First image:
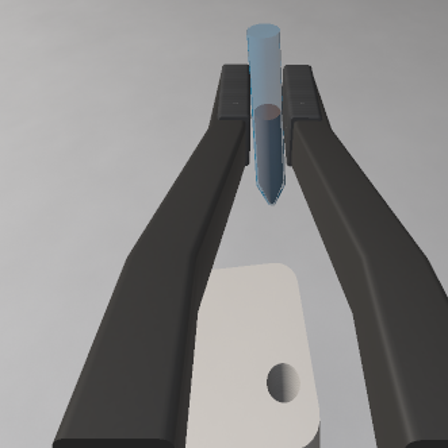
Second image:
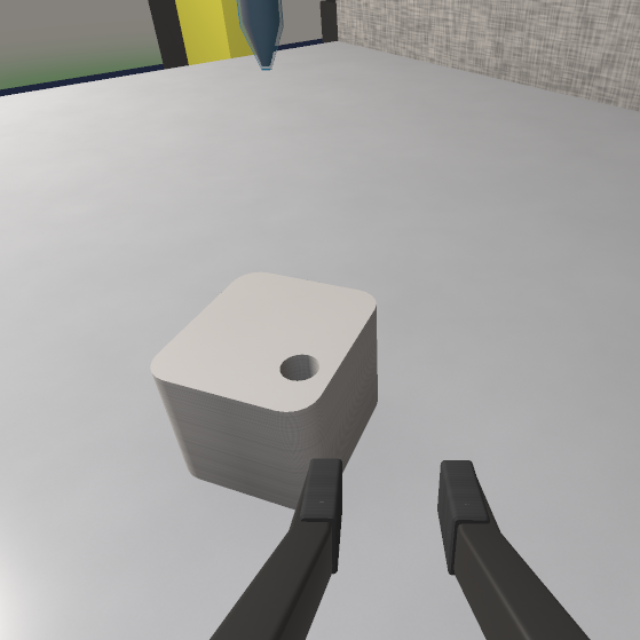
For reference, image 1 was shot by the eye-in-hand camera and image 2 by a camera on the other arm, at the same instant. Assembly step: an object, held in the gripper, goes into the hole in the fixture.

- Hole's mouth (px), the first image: (283, 382)
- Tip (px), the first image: (271, 203)
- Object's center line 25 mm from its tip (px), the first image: (268, 138)
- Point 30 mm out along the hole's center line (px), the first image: (280, 329)
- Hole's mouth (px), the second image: (299, 367)
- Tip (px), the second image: (266, 69)
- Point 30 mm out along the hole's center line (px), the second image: (288, 287)
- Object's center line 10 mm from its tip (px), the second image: (260, 17)
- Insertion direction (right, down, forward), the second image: [0.02, 0.78, 0.63]
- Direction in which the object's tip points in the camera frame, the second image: [0.00, 0.80, 0.60]
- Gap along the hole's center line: 85 mm
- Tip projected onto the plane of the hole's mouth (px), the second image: (304, 359)
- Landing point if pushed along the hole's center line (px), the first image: (280, 370)
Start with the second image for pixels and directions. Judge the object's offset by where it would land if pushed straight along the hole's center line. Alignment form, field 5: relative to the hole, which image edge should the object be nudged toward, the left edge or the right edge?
Left edge
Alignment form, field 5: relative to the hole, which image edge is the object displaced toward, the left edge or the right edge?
Right edge
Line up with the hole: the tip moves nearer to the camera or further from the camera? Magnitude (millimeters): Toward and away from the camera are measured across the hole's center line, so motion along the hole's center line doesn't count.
4 mm nearer
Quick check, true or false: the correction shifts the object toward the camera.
True
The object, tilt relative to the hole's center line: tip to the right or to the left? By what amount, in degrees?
2 degrees left
